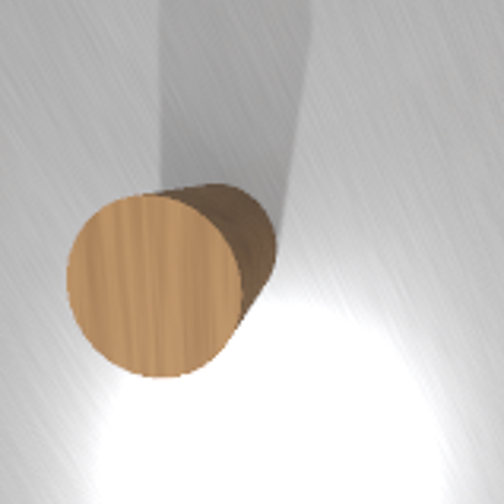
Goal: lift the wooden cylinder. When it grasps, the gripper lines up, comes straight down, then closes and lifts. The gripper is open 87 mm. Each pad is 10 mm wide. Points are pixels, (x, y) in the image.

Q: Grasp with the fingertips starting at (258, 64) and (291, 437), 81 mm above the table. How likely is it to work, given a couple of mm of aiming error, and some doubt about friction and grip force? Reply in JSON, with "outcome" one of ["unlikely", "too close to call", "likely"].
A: {"outcome": "unlikely"}
